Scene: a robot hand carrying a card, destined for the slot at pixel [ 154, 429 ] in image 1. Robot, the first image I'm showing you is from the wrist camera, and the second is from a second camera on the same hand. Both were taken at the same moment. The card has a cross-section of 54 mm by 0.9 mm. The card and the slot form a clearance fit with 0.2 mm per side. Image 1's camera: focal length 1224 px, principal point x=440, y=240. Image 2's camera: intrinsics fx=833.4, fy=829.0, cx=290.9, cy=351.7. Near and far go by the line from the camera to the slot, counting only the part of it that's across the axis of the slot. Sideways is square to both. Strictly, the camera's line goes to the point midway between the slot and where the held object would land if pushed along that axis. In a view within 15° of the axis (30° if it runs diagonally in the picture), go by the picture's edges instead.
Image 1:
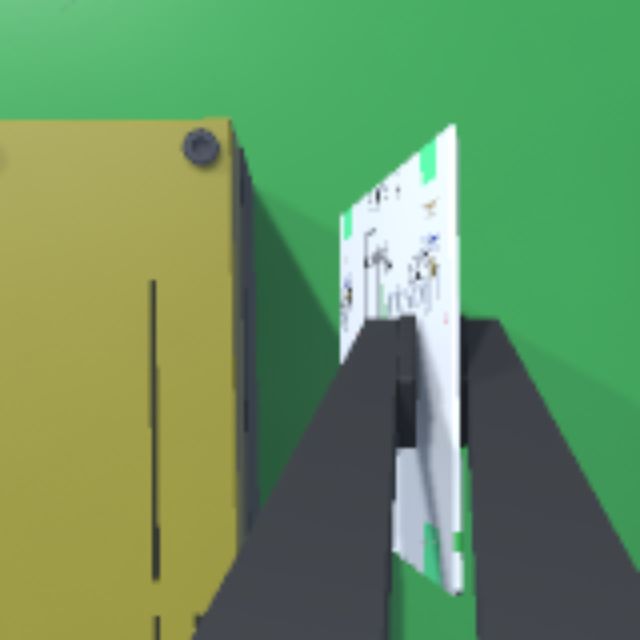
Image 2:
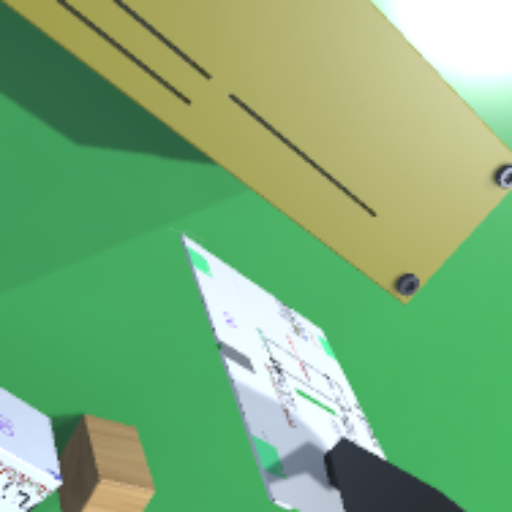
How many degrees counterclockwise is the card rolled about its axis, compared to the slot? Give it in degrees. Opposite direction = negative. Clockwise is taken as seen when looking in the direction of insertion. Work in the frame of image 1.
-1
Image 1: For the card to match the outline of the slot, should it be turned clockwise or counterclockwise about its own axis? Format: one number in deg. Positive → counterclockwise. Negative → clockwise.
1
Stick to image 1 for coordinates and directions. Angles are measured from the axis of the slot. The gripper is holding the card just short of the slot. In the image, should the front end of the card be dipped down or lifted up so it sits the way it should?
up
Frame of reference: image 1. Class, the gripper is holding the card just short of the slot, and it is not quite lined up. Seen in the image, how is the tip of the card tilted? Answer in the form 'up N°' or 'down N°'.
down 2°
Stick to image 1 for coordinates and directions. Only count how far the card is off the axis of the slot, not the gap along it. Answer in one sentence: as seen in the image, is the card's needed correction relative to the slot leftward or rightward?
Its needed correction is leftward.
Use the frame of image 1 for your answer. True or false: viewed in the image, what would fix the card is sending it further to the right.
False
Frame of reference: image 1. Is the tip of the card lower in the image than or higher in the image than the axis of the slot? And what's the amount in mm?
11.8 mm higher
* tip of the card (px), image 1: x=341, y=364
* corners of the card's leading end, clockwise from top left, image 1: x=338, y=225, x=343, y=225, x=344, y=506, x=339, y=506
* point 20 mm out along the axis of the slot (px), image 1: x=140, y=438
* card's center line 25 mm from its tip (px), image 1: x=365, y=362
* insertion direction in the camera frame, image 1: [-0.12, 0.08, 0.99]
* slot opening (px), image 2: x=308, y=160
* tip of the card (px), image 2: x=255, y=286
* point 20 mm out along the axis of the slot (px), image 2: x=338, y=190
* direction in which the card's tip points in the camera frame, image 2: [-0.28, -0.63, 0.72]
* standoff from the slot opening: 3.1 mm
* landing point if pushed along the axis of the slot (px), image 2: x=252, y=280
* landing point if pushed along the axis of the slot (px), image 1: x=340, y=364
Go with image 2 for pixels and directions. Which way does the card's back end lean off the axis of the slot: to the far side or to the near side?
far side
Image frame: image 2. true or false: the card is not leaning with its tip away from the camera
true
